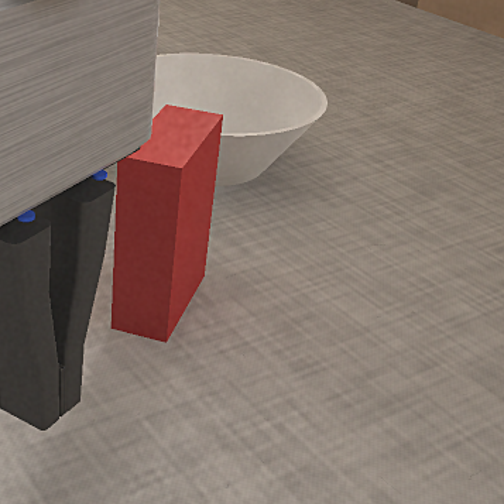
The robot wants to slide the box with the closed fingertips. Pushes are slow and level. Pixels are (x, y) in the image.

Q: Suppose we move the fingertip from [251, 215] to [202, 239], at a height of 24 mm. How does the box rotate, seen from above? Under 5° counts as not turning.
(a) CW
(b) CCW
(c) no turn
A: c
